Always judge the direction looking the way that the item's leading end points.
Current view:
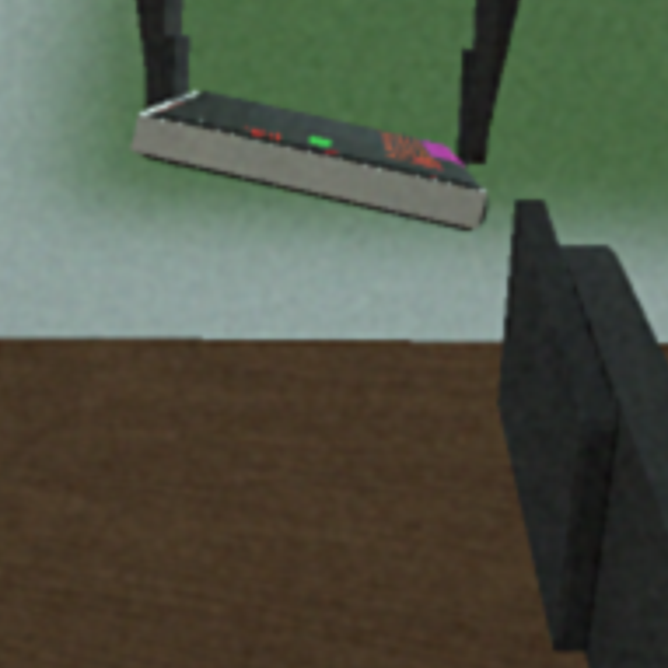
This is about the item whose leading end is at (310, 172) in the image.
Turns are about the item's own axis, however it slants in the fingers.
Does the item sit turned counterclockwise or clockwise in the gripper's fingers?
Counterclockwise
